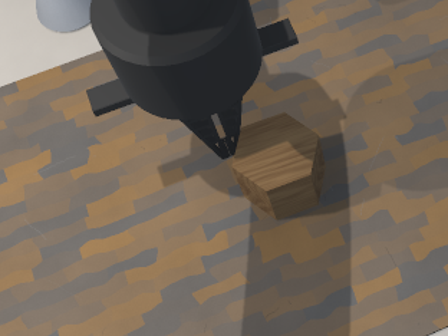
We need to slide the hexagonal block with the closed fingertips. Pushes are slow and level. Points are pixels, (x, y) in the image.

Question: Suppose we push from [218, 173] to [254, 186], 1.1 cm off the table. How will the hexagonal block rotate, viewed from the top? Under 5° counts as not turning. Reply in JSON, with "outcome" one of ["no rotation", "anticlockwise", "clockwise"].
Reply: {"outcome": "anticlockwise"}

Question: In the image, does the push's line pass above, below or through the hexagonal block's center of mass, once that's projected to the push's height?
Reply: Below it

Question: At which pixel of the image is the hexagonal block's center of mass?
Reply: [280, 166]

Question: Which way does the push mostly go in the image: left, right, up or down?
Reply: right
